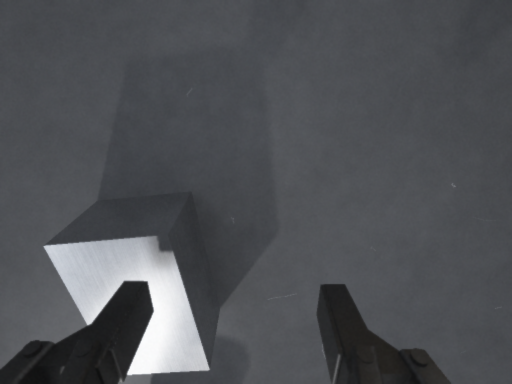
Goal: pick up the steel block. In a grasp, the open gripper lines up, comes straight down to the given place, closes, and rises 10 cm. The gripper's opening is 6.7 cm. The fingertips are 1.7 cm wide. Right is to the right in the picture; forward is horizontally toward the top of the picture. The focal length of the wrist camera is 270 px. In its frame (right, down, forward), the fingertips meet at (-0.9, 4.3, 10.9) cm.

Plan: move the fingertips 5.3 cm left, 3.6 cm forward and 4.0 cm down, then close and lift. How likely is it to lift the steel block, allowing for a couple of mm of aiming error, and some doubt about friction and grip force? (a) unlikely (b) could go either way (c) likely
a

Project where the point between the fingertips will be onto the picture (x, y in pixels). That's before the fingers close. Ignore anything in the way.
(129, 176)

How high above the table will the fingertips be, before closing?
1.3 cm
